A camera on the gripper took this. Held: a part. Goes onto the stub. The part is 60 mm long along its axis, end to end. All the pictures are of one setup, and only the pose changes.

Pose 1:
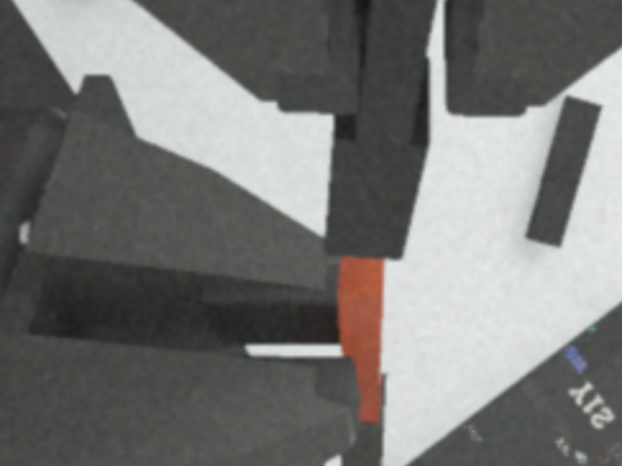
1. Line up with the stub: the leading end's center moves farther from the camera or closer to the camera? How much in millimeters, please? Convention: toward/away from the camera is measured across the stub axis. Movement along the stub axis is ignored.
2 mm closer

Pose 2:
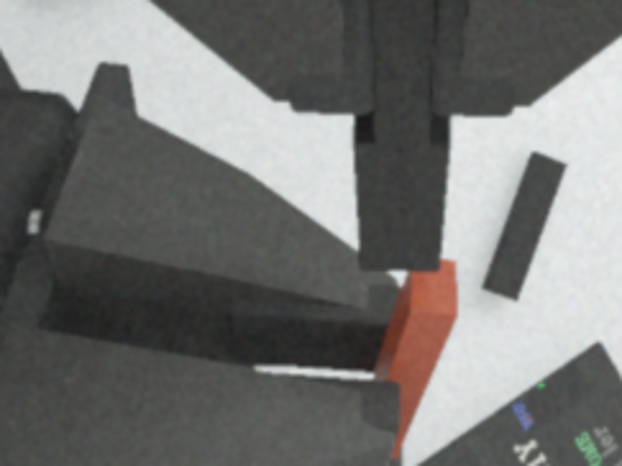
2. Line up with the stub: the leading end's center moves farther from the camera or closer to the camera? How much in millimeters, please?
4 mm closer

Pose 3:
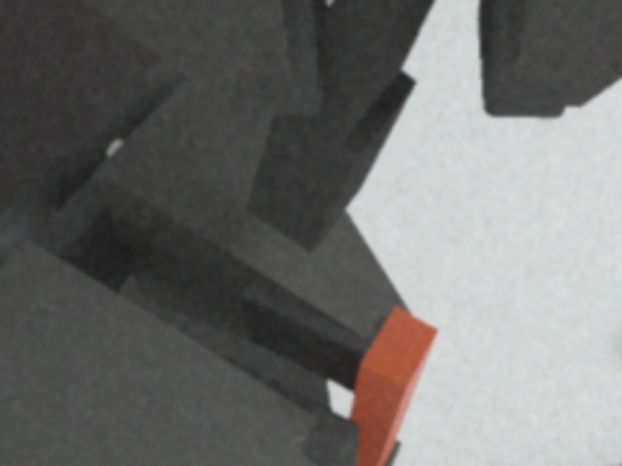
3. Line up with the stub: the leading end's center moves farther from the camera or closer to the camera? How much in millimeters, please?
19 mm closer

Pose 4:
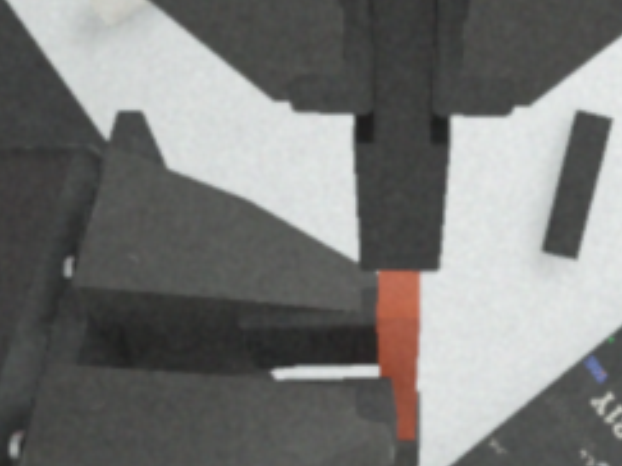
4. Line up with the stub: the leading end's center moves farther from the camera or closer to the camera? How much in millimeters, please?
0 mm

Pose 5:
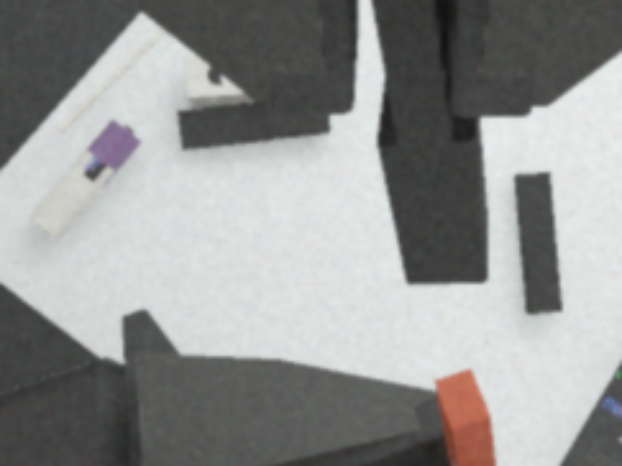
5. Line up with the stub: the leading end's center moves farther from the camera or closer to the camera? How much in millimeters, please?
5 mm closer

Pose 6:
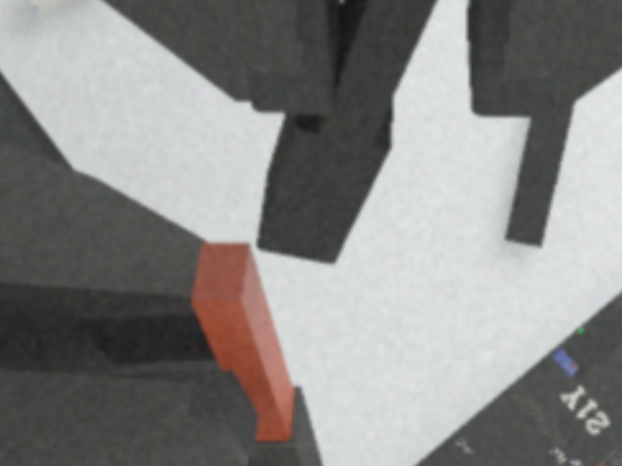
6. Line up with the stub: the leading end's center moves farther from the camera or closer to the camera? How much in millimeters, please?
4 mm closer
